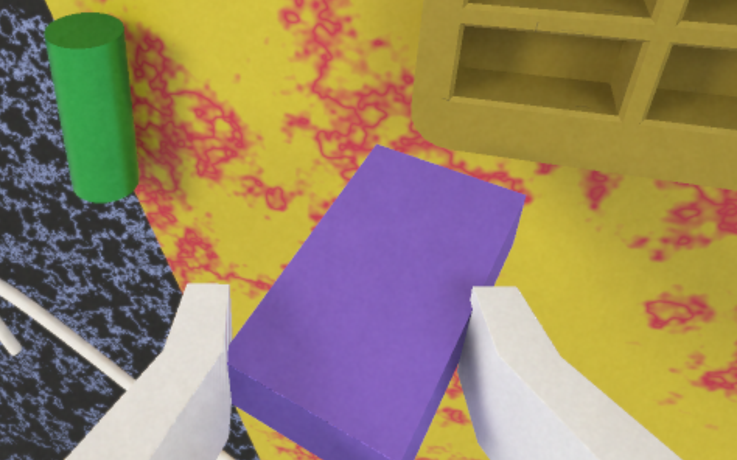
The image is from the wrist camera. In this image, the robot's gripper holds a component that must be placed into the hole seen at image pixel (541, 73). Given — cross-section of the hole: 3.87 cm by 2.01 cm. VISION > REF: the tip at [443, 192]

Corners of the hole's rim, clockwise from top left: [464, 27], [643, 44], [618, 118], [452, 98]
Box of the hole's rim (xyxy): [452, 27, 643, 118]
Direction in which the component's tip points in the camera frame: [0.55, -0.58, 0.59]
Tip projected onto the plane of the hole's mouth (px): [451, 126]
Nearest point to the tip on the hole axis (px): [547, 138]

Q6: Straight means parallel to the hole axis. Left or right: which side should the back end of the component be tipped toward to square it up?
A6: Right

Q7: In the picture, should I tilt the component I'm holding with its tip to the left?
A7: Yes

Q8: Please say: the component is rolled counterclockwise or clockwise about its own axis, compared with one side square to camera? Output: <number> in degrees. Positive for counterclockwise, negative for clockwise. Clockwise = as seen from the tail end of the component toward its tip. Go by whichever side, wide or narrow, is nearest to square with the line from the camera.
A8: 14.6

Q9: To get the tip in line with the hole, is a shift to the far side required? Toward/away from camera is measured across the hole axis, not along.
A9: No

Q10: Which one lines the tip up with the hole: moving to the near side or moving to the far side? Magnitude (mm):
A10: Near side, 16.2 mm

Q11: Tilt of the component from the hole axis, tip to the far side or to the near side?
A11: Near side

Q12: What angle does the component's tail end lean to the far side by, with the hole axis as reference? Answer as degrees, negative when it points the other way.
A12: 4.2
